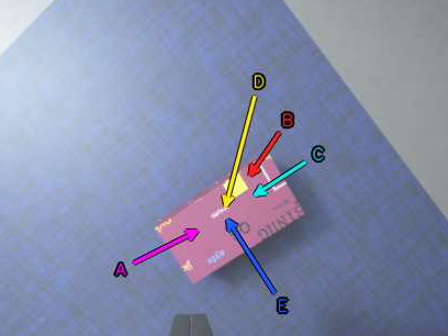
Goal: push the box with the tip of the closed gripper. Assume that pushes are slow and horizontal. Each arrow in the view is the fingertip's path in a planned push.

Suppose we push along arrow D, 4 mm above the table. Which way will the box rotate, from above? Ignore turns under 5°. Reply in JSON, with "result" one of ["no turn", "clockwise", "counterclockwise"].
{"result": "clockwise"}
